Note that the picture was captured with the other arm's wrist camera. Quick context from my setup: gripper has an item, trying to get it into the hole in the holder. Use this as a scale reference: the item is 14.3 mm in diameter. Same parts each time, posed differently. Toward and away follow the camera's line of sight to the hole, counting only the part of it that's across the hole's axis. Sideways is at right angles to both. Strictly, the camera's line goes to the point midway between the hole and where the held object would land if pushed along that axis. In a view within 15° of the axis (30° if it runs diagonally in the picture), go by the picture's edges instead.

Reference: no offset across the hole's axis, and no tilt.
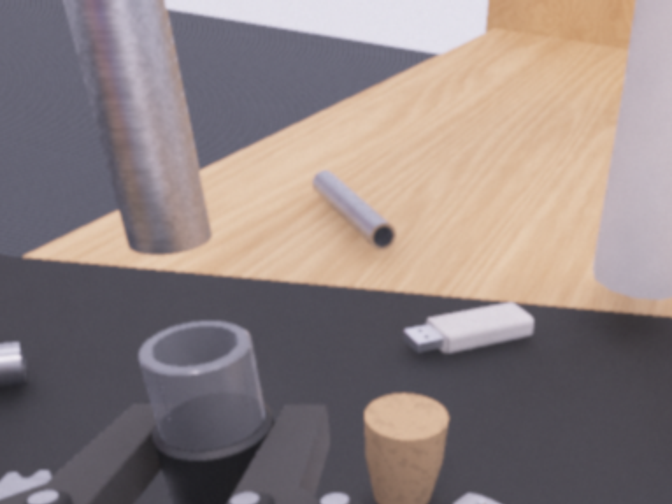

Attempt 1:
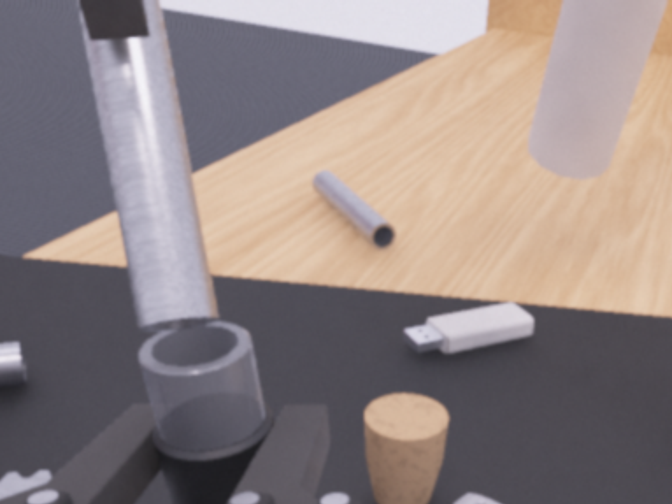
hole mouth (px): [195, 345]
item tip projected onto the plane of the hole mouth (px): [184, 347]

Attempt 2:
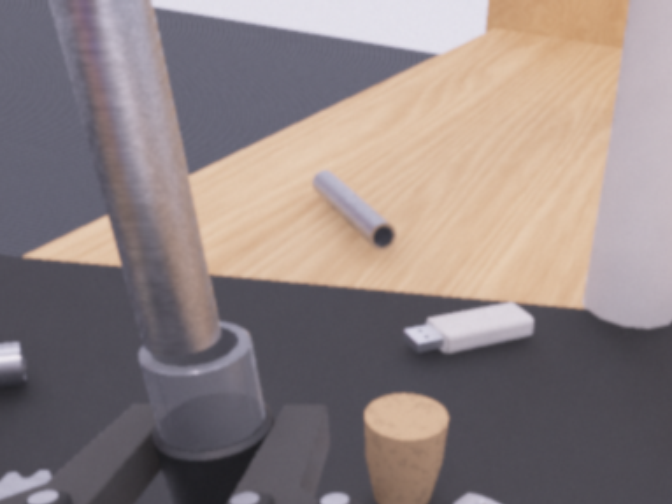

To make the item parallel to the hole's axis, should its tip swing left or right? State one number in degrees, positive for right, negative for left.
0
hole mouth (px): [195, 345]
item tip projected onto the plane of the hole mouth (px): [184, 346]

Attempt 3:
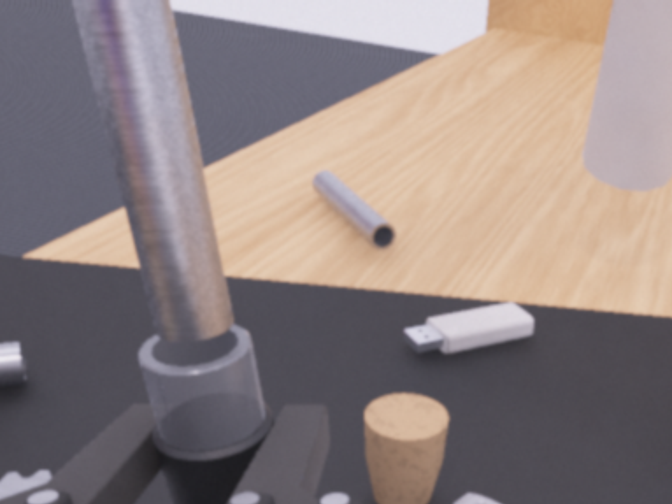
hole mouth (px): [195, 345]
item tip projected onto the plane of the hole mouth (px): [198, 340]

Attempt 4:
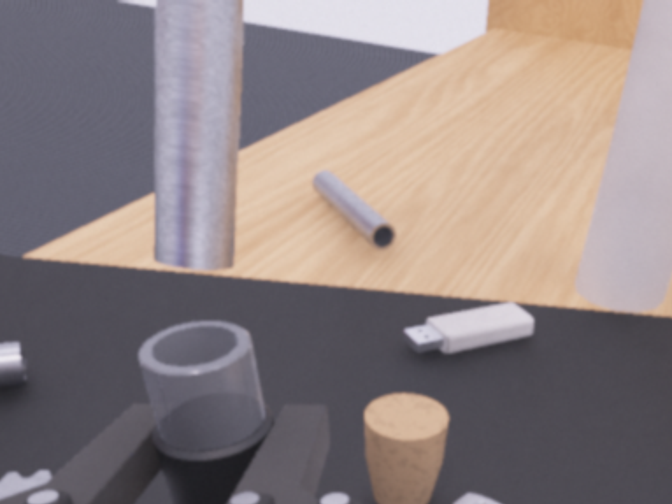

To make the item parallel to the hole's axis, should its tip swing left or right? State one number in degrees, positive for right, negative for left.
13
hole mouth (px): [195, 345]
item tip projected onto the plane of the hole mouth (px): [209, 329]

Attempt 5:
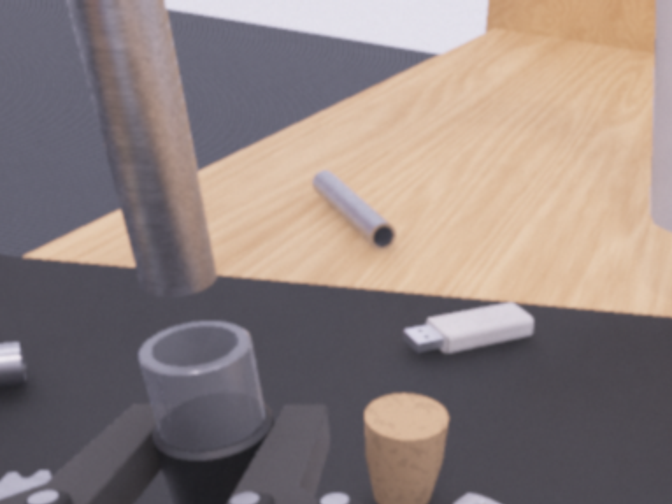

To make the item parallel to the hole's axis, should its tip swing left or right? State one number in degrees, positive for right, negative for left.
0
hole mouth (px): [195, 345]
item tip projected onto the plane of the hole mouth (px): [189, 324]

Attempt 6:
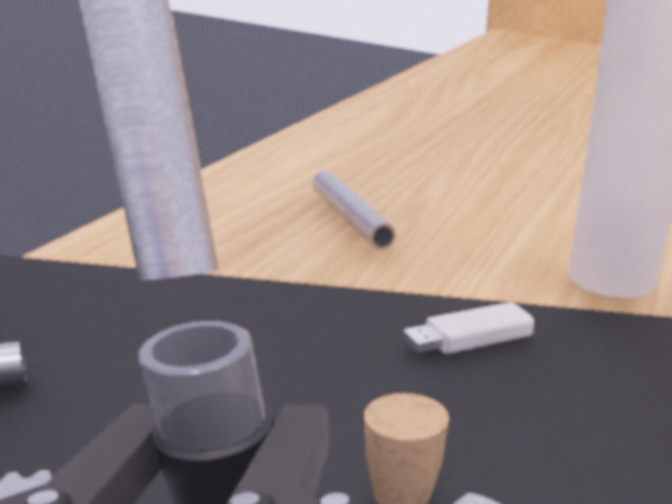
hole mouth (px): [195, 345]
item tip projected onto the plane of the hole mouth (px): [194, 340]

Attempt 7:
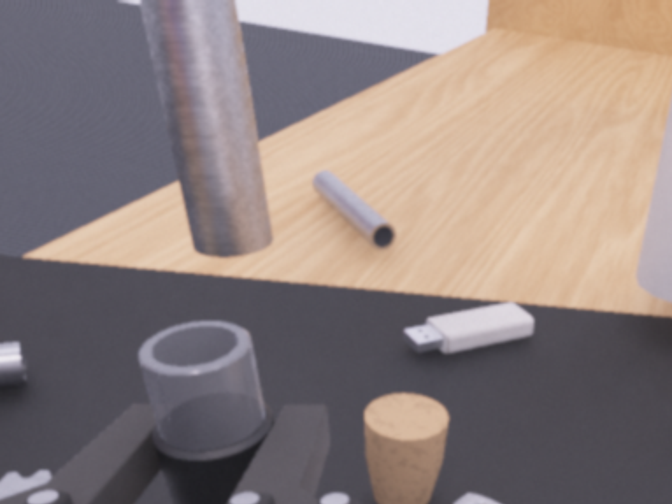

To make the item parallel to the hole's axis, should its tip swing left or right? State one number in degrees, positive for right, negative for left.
0
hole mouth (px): [195, 345]
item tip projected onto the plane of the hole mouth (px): [251, 335]
